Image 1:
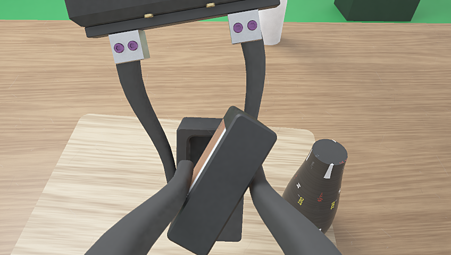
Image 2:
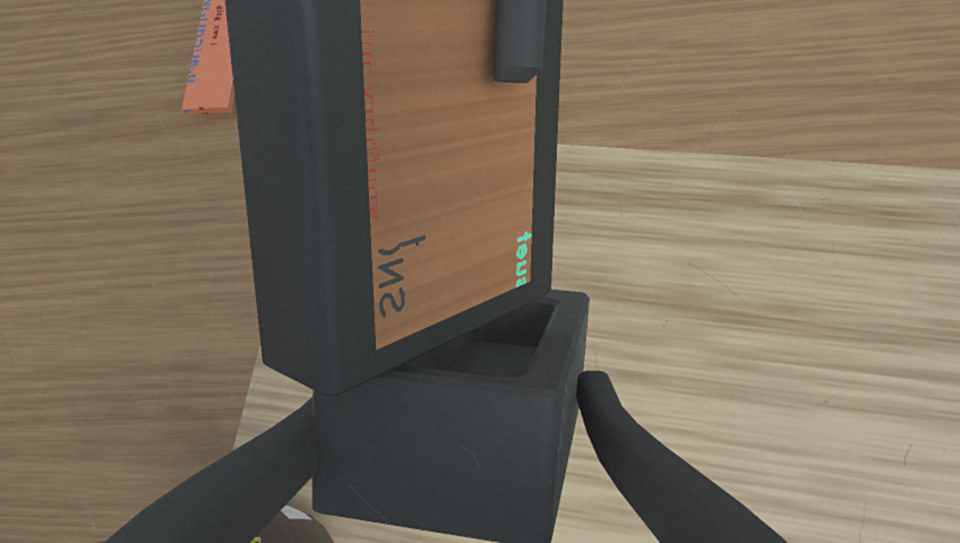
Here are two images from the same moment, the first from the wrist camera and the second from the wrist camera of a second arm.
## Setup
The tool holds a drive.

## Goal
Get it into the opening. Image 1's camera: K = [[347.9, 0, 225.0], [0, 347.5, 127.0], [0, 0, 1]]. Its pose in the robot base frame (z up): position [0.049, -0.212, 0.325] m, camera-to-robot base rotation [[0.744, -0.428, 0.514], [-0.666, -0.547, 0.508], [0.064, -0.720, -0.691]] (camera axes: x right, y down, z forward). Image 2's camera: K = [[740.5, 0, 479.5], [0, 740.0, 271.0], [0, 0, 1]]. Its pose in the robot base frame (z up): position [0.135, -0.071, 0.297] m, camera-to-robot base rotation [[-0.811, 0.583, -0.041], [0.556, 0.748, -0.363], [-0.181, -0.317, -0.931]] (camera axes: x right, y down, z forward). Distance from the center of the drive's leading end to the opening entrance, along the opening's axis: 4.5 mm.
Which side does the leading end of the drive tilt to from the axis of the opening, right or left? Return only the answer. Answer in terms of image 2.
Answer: Right
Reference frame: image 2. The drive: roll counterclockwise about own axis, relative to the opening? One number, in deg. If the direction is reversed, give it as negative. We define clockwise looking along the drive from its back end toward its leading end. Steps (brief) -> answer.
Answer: Across its leading end, its midline runs from (391, 313) to (457, 337)
Matched to the opening, that would run from (379, 320) to (468, 329)
So it's rolled about 28° clockwise
Final answer: -28
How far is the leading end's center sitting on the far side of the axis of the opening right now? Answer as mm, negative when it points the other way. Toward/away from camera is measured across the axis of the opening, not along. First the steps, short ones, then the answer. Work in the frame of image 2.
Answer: Image 2: leading end at (423, 324), opening at (493, 325)
Image 1: leading end at (220, 153), opening at (204, 182)
Let g be the gap along the axis, d the offset away from image 2's camera, and s the offset to the right in image 2
s ≈ -13.1 mm
In image 2 it looks -0.6 mm out along the axis: 0.96 g + 0.26 d + 0.01 s = -0.6
In image 1 it looks -17.7 mm out along the axis: 0.41 g + 0.86 d + 0.29 s = -17.7
Solving: g = 4.5 mm, d = -18.3 mm
Final answer: -18.3
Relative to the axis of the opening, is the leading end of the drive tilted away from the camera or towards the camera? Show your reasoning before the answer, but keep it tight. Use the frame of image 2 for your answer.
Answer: If it were straight, the drive would be seen about 74° from end-on
It's seen about 66° from end-on
Its back end leans 74 - 66 = 8° towards the camera, so its leading end points away from the camera
Final answer: Away
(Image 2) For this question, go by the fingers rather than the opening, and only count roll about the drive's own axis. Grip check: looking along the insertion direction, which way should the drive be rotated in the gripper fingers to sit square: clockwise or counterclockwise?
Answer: Counterclockwise
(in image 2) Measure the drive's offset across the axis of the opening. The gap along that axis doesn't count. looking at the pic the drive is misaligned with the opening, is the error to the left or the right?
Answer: to the left
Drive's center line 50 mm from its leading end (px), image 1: (220, 174)
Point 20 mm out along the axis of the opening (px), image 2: (499, 226)
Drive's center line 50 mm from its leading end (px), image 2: (416, 22)
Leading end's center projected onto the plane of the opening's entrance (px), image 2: (422, 349)
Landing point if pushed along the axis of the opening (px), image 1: (220, 151)
